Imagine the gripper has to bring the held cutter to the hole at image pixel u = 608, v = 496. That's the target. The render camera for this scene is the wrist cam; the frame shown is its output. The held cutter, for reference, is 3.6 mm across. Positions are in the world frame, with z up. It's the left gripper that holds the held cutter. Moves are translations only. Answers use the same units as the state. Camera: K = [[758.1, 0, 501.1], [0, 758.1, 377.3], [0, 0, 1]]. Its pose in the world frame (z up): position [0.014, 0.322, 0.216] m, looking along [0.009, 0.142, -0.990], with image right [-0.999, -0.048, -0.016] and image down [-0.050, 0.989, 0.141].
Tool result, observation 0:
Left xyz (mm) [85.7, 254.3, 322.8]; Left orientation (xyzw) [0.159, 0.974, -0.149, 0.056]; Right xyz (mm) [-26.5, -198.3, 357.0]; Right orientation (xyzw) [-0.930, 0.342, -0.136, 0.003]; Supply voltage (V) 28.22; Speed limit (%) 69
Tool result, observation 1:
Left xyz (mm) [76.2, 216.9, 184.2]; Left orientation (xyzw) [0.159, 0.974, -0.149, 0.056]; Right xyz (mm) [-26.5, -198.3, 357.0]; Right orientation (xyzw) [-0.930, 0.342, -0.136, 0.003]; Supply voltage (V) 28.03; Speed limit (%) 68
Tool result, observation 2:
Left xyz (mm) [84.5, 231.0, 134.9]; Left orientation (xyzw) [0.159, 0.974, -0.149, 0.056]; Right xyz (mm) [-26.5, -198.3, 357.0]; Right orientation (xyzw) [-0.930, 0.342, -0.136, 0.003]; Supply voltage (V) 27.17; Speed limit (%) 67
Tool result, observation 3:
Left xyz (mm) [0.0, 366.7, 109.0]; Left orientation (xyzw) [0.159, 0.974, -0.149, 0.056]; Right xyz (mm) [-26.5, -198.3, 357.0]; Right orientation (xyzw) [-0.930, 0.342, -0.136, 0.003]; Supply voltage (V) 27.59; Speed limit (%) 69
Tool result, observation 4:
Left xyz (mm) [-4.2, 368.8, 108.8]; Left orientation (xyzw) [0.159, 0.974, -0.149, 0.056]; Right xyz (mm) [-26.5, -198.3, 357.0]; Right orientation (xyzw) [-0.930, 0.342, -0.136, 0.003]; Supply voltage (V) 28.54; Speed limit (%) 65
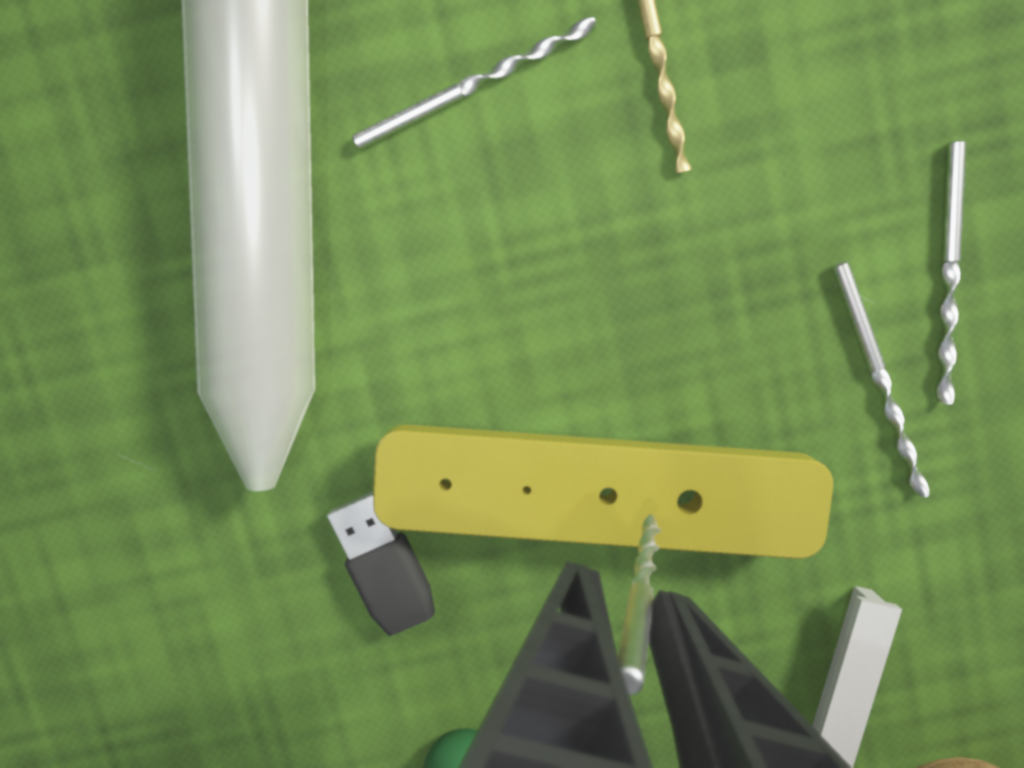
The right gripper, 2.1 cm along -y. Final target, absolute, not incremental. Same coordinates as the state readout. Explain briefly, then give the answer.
Now at [-26.5, -198.3, 357.0]
Move by [0.0, -21.0, 0.0]
x: -26.5 + 0.0 = -26.5
y: -198.3 - 21.0 = -219.3
z: 357.0 + 0.0 = 357.0
So: [-26.5, -219.3, 357.0]
